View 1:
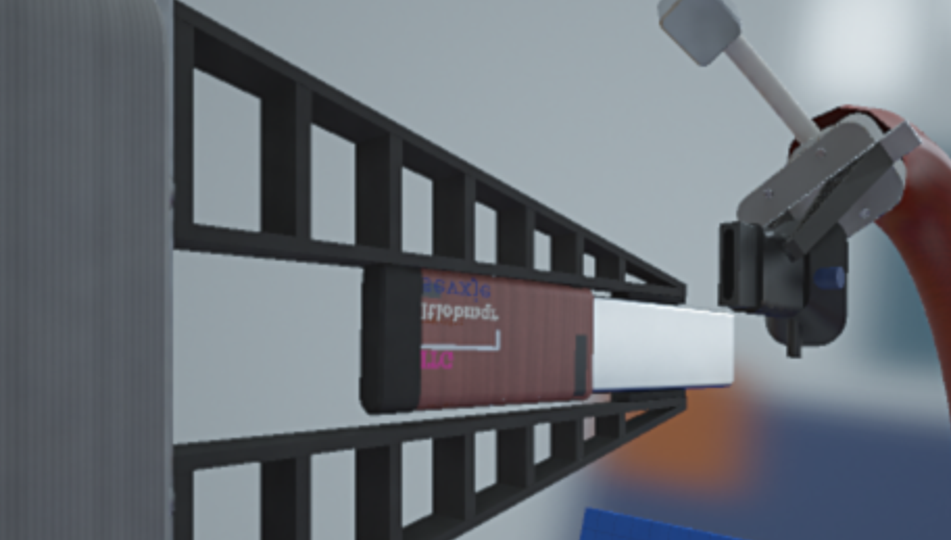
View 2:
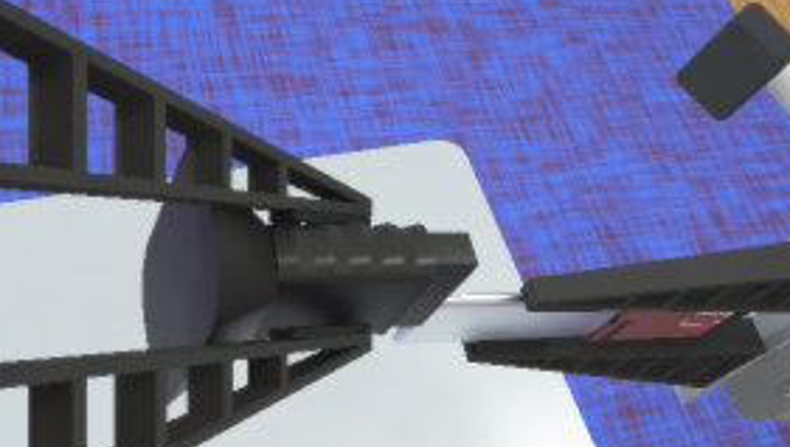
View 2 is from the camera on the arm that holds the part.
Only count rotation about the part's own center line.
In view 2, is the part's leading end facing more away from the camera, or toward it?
away
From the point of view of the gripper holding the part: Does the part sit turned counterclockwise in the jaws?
yes
